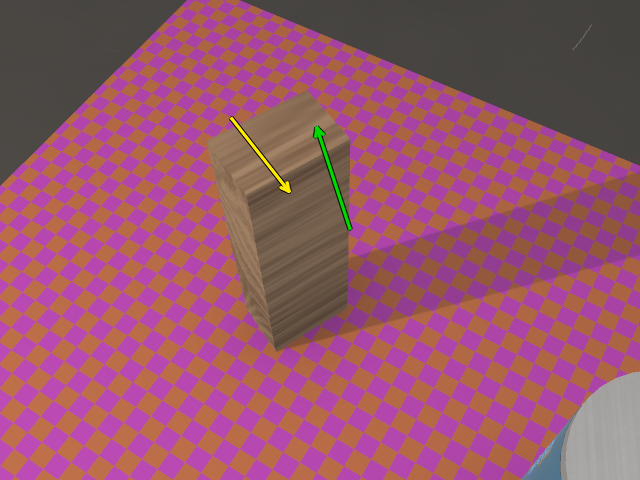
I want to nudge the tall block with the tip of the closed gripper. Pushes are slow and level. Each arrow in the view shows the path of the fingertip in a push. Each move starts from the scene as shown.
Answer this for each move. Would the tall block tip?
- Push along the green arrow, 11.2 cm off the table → Yes.
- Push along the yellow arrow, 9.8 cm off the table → Yes.
